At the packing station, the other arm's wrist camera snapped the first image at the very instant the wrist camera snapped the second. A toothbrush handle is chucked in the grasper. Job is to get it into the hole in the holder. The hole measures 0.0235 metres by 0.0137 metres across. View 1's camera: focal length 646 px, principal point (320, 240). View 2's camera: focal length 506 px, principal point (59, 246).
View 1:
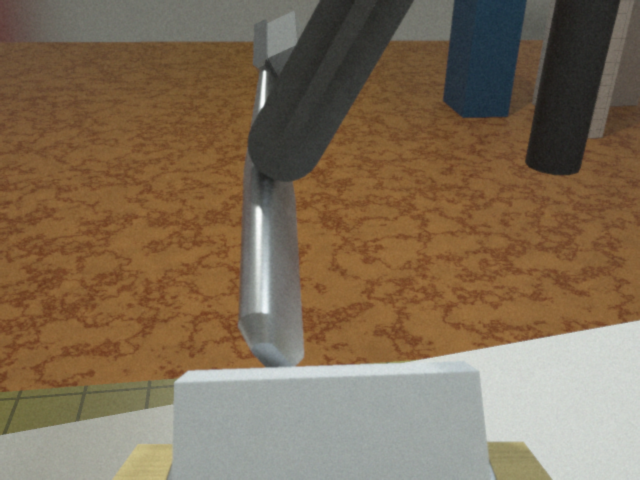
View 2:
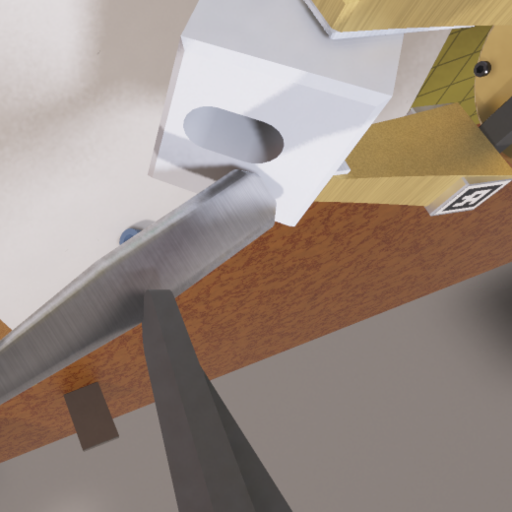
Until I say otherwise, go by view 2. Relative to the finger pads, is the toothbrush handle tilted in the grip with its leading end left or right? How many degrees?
Right, 54 degrees
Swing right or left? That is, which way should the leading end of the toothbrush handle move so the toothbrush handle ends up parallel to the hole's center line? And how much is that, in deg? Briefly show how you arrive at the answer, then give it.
Leading end at (263, 191)
50 mm back along its center line: (104, 301)
If it were straight, that would be at (205, 373)
The difference has a component of 118.8 px left
At about 4.84 px/mm, that's 118.8 / 4.84 = 24.5 mm
Its back end leans asin(24.5 / 50) = 29° that way, so its leading end points right
So: Left, 29 degrees
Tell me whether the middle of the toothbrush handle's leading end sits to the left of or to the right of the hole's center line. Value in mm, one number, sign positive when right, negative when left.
+11.0
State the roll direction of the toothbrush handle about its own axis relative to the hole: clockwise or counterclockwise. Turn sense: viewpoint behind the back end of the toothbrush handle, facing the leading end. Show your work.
Across its leading end, its midline runs from (252, 174) to (273, 208)
Matched to the hole, that would run from (248, 177) to (278, 204)
So it's rolled about 25° clockwise
So: Clockwise
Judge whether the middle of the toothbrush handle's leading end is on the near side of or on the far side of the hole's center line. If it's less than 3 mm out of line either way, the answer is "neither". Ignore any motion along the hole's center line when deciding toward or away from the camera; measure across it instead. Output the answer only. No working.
Far side
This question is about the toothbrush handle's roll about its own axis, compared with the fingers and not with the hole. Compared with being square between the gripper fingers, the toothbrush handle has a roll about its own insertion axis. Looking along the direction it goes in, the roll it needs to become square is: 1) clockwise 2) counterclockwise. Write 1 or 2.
2
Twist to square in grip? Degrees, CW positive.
-24°
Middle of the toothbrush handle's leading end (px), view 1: (272, 359)
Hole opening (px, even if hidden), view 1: (337, 377)
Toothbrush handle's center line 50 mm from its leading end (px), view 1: (270, 178)
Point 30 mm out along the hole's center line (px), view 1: (330, 227)
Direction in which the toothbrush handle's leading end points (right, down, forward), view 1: [0.06, 0.69, -0.72]
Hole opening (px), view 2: (231, 135)
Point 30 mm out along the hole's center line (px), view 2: (193, 235)
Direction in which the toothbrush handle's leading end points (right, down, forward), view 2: [0.81, -0.52, 0.28]
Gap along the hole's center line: 2.5 mm
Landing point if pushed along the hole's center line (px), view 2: (265, 183)
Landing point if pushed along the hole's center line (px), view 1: (272, 373)
